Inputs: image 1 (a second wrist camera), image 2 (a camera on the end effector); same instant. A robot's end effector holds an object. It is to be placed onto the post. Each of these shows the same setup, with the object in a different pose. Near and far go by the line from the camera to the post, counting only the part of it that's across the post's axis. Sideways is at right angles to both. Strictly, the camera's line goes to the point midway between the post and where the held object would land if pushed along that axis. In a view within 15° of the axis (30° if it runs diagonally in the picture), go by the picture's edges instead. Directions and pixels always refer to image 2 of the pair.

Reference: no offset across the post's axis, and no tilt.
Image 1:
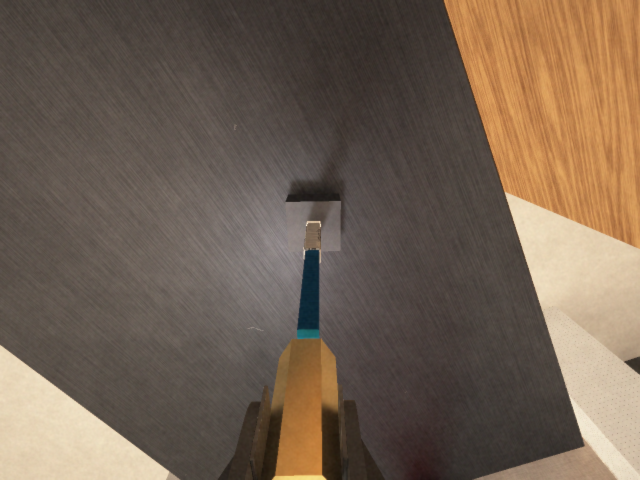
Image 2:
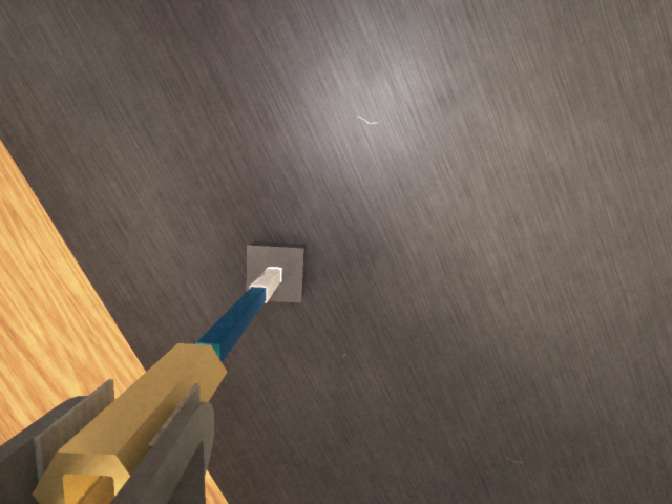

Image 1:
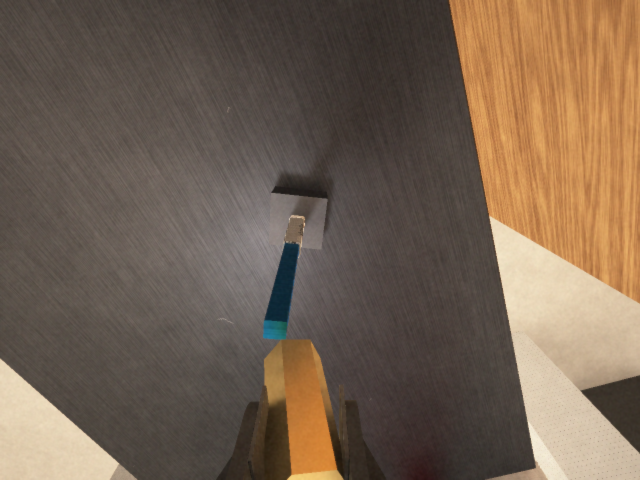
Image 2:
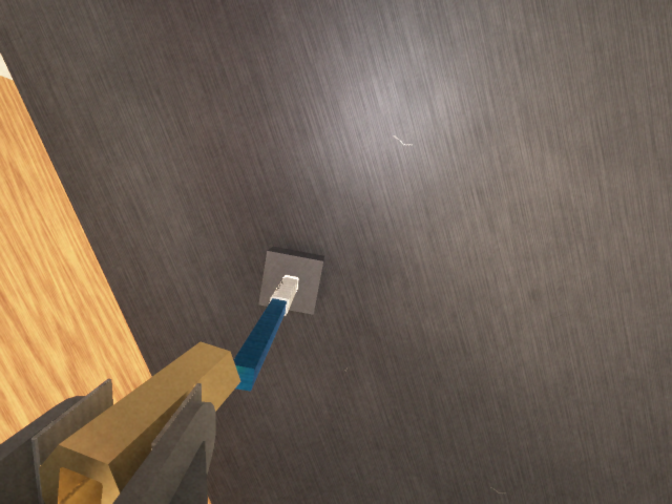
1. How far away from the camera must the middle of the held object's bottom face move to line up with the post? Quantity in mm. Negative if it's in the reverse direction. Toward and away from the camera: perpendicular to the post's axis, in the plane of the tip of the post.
2.7
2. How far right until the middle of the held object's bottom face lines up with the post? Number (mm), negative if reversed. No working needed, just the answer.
10.2
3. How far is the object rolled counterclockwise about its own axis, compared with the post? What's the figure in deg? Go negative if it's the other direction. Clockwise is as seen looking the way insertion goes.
-2.3
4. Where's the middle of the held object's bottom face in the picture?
x=211, y=371
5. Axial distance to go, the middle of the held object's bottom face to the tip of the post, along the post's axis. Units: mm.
7.9 mm

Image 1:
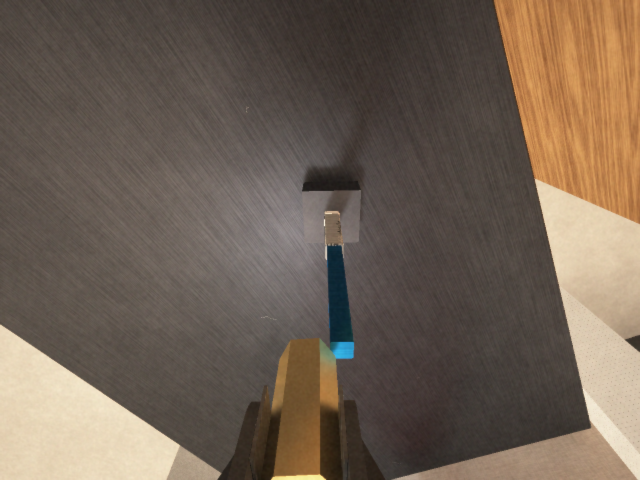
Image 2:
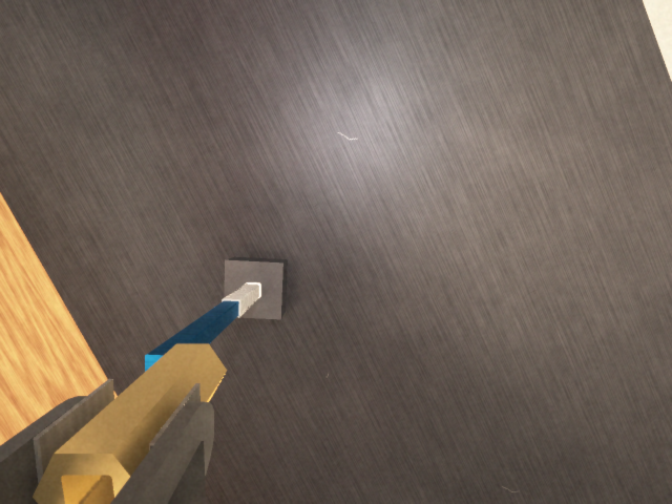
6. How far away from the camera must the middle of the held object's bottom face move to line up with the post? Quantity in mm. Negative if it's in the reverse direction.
10.4
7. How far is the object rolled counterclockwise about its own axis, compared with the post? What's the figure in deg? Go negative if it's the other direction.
3.0
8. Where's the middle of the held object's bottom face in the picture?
x=195, y=369
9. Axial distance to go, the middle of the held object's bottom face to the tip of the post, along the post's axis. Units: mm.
2.2 mm

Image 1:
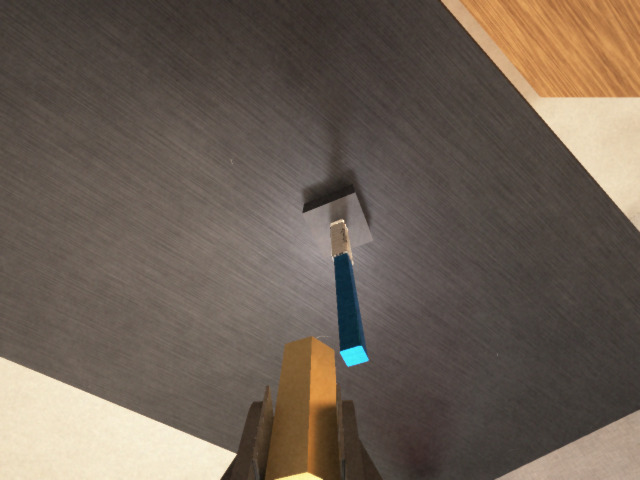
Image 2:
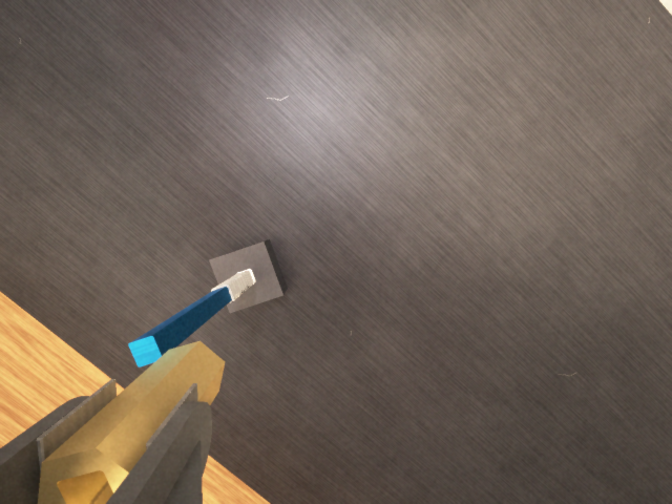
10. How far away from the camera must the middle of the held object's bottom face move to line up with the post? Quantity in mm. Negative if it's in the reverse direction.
10.7
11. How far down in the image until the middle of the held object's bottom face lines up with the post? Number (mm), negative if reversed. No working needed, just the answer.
-16.3
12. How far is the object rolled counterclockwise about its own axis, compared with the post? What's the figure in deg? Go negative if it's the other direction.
-2.3
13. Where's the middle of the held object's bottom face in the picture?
x=194, y=369
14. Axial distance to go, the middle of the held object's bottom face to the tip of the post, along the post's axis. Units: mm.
3.8 mm

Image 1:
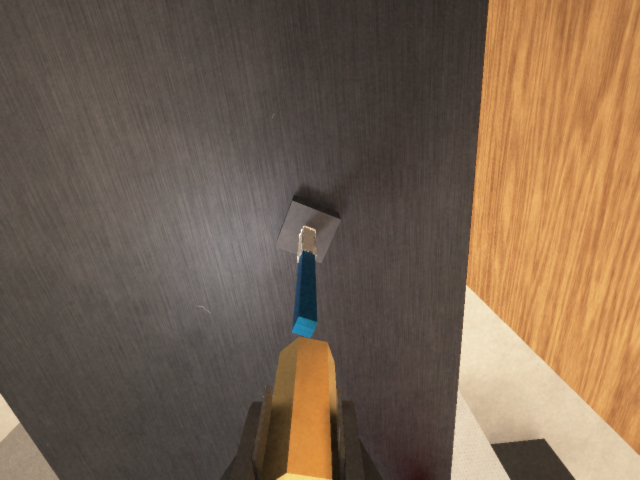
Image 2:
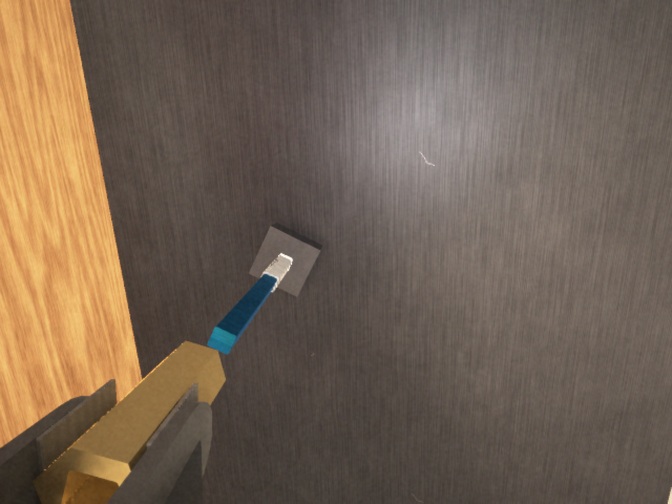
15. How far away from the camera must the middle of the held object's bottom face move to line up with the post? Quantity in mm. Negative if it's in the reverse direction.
-1.4
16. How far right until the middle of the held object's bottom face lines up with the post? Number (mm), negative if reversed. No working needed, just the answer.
0.9
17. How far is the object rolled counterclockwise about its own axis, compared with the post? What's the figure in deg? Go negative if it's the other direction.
8.1
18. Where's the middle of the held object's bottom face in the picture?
x=195, y=369
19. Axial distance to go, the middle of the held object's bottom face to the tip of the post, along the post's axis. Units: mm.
19.4 mm
